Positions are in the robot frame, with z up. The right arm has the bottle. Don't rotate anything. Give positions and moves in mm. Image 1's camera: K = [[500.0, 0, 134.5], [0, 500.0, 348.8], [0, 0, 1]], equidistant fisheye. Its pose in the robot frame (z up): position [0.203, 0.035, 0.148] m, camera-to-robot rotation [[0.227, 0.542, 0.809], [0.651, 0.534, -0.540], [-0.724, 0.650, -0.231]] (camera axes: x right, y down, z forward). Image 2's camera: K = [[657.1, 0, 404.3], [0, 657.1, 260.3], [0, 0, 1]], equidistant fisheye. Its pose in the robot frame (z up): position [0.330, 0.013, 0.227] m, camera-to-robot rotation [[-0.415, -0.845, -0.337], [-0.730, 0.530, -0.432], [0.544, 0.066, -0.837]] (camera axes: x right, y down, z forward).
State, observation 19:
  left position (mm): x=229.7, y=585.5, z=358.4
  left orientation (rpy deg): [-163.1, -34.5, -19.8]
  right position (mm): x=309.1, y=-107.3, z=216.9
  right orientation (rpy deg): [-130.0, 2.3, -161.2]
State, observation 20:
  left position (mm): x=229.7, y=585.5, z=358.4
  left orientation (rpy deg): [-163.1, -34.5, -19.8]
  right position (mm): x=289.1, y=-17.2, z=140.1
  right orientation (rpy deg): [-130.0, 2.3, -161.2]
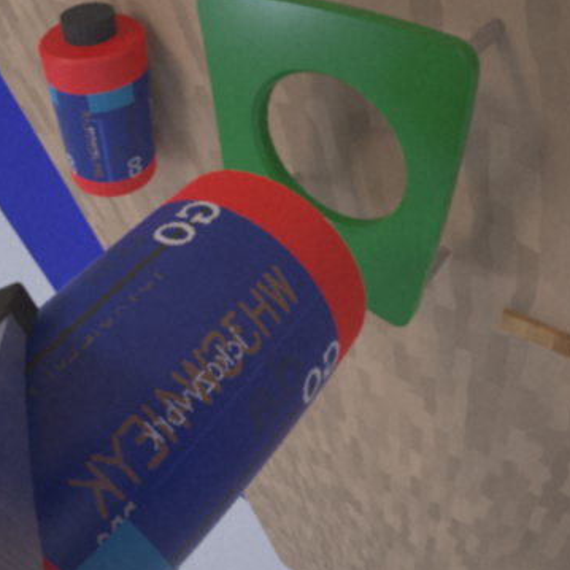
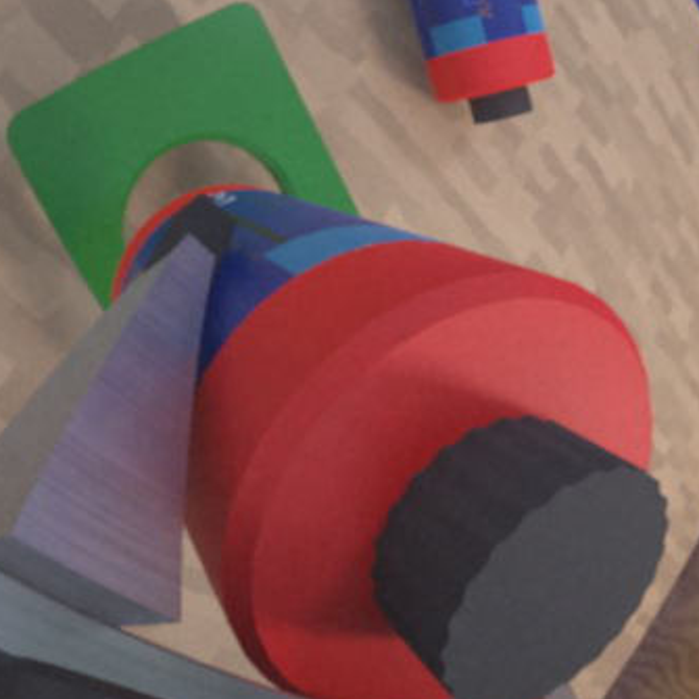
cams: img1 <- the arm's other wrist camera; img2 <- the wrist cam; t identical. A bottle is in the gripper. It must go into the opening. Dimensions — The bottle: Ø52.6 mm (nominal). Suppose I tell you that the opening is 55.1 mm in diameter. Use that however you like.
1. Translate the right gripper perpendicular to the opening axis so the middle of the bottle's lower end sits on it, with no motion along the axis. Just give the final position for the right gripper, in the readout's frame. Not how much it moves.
x=295.4, y=-35.2, z=140.1
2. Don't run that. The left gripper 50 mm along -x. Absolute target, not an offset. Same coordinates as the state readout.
x=179.7, y=585.5, z=358.4
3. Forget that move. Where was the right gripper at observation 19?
x=309.1, y=-107.3, z=216.9
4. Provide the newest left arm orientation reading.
[-163.1, -34.5, -19.8]
